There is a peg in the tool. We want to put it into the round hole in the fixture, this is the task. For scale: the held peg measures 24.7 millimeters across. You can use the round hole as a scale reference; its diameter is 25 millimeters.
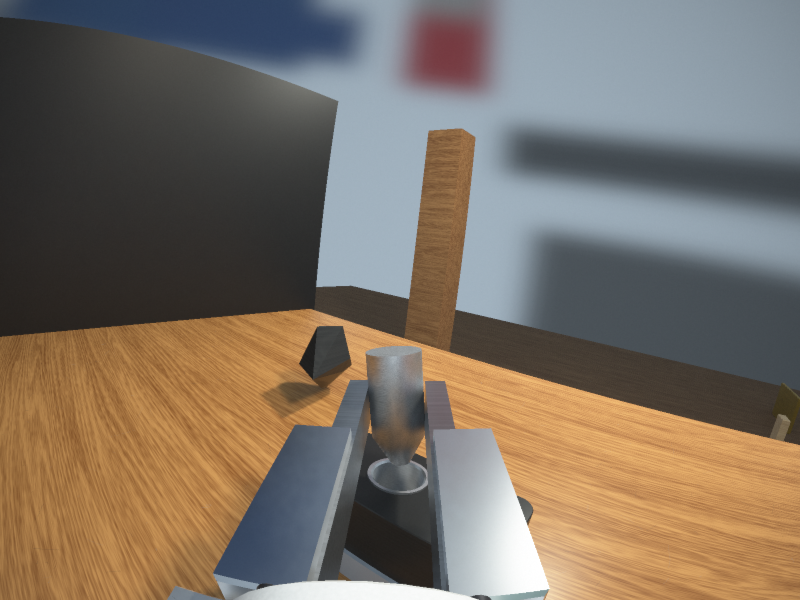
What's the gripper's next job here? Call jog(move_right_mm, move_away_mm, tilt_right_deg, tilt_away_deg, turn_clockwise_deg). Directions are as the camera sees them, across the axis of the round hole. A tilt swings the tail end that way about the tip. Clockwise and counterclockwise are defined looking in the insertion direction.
jog(0.0, 1.8, 10, -5, 0)
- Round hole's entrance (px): [398, 474]
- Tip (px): [400, 461]
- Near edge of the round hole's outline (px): [396, 489]
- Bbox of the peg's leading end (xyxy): [391, 457, 410, 465]
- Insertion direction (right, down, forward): [-0.11, 0.98, 0.16]
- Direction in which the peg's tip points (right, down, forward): [0.06, 1.00, 0.06]
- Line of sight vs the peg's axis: 63°
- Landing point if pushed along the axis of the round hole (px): [398, 476]
